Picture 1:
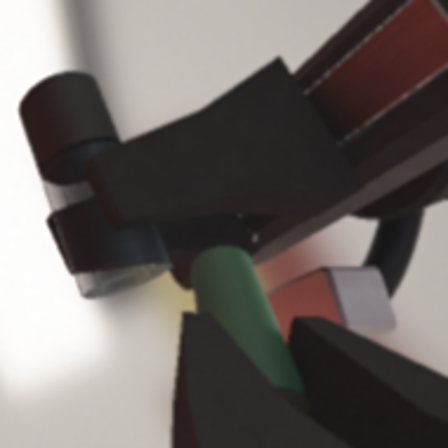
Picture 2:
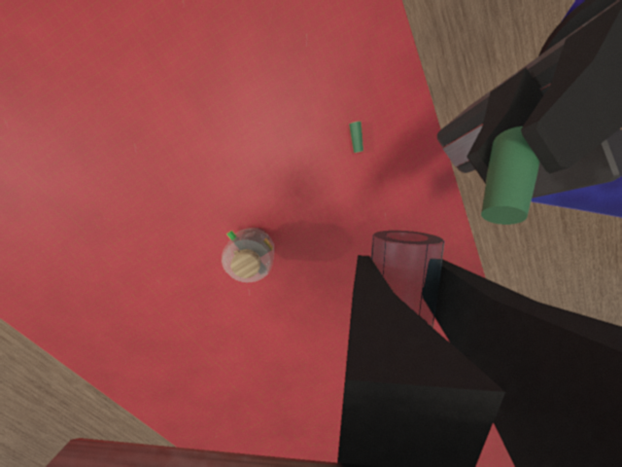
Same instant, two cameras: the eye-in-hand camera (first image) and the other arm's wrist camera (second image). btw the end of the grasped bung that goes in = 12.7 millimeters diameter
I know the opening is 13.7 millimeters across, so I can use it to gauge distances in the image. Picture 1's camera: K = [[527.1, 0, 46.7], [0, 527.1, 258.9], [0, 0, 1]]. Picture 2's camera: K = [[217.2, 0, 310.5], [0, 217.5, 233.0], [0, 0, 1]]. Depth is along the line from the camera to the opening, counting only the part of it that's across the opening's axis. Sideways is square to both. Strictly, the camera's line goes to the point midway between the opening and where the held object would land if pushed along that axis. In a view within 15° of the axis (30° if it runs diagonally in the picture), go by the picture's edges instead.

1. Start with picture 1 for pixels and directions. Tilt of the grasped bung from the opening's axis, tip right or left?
right

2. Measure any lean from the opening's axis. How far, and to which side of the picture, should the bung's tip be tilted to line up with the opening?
8° to the left

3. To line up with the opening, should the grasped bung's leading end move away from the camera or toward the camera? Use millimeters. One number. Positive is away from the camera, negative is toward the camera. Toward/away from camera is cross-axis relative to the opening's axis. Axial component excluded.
21.2

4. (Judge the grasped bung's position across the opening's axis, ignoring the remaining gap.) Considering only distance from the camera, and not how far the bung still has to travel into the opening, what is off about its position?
It is too close to the camera

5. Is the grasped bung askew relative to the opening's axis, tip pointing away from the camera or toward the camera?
away

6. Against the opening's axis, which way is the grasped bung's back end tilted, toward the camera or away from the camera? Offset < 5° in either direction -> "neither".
toward
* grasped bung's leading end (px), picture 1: (220, 268)
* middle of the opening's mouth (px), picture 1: (126, 282)
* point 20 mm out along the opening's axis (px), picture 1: (156, 362)
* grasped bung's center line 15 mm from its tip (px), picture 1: (237, 327)
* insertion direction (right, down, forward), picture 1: [-0.31, -0.91, 0.27]
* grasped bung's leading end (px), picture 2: (502, 215)
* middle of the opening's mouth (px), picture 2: (406, 236)
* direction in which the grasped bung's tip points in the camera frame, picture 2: [-0.40, 0.87, -0.27]
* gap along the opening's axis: 7.7 mm
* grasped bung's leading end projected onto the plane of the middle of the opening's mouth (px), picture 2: (498, 239)
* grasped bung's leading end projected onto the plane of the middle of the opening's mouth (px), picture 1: (204, 232)
